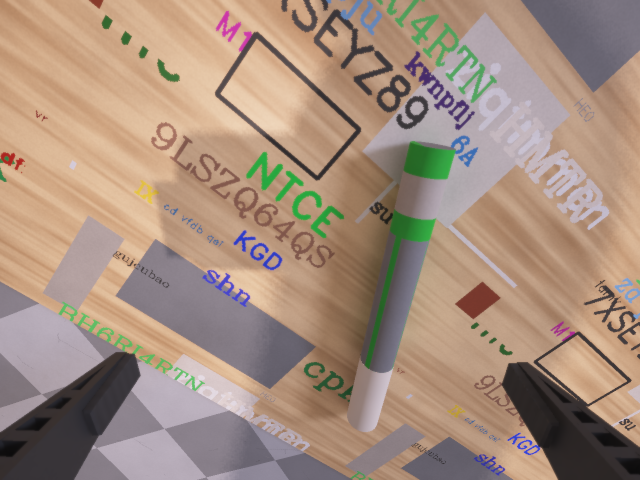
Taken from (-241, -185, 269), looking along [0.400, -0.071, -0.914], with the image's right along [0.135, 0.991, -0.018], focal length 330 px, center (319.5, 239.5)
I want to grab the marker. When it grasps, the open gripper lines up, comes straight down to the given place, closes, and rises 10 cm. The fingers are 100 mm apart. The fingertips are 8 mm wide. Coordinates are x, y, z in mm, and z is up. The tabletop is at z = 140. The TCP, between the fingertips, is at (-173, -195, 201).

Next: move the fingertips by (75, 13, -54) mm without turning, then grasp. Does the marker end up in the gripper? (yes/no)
yes

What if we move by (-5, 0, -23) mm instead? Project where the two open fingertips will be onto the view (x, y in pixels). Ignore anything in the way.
(169, 300) and (470, 307)

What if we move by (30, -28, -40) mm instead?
(149, 352) and (384, 358)

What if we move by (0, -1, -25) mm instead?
(174, 309) and (466, 316)

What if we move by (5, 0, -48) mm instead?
(203, 287) and (445, 292)
